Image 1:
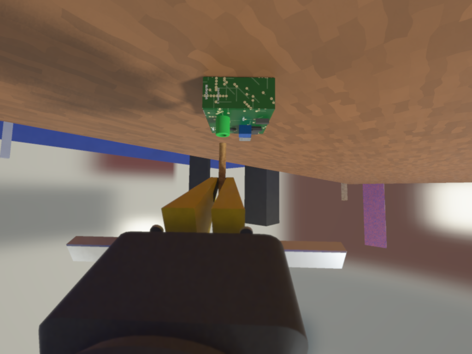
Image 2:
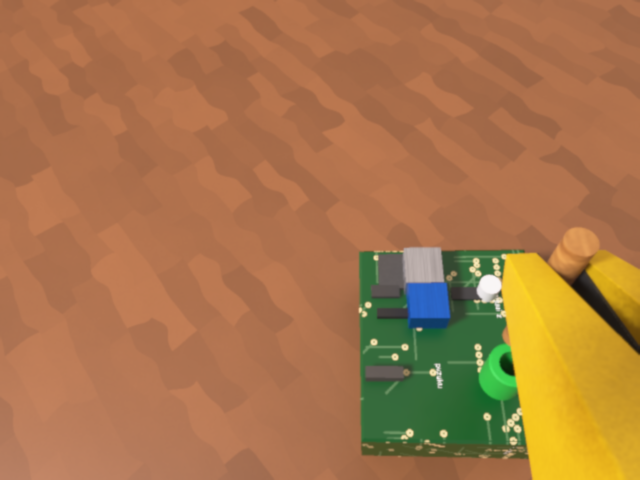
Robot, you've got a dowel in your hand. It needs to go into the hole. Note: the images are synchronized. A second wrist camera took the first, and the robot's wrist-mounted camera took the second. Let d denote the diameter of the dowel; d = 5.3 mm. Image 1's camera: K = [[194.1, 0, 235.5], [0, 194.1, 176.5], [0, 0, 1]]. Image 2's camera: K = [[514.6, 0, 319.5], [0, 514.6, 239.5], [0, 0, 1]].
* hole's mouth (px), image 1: (222,135)
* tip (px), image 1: (222,143)
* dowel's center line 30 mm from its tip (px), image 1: (221,183)
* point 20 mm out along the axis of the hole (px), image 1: (222,162)
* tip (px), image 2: (514,336)
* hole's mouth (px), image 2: (512,363)
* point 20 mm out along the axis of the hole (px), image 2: (537,332)
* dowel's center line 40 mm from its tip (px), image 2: (577,247)
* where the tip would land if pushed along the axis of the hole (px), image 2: (509,343)
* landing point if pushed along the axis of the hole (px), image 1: (222,137)

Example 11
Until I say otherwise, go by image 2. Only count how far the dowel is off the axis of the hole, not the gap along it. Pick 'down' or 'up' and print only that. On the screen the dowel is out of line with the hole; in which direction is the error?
up

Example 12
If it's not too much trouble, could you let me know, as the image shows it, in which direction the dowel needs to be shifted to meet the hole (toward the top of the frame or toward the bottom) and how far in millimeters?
Toward the bottom of the frame, 4.8 mm

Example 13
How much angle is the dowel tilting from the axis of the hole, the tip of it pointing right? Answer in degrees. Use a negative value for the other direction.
0
